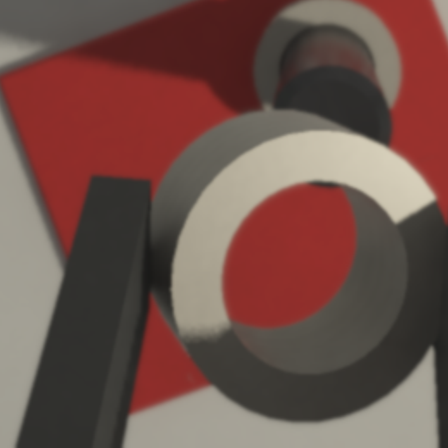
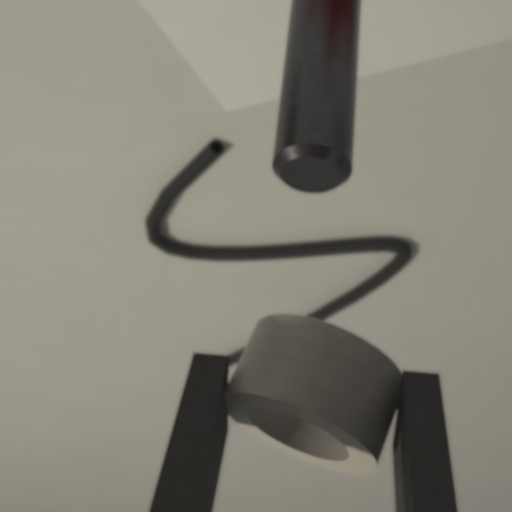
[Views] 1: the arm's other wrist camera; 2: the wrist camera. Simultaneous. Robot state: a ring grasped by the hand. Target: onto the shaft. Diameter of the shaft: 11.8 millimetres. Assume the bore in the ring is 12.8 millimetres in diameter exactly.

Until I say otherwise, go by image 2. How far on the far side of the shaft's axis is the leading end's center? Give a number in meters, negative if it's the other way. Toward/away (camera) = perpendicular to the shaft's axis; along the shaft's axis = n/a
-0.0043
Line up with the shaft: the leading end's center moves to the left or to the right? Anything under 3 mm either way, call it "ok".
left
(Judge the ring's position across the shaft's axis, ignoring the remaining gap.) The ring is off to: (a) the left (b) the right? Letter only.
b
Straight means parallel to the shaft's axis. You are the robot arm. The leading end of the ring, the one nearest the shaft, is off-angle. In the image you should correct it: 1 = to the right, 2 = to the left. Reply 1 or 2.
2
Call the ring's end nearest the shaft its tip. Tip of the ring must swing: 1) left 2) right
1
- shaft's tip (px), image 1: (330, 128)
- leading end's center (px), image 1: (273, 240)
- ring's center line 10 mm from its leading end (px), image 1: (313, 275)
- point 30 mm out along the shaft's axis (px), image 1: (334, 188)
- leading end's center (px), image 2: (329, 355)
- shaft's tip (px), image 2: (311, 175)
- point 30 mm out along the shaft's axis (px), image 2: (294, 368)
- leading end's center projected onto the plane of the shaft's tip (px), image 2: (341, 159)
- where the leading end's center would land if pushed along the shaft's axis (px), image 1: (283, 170)
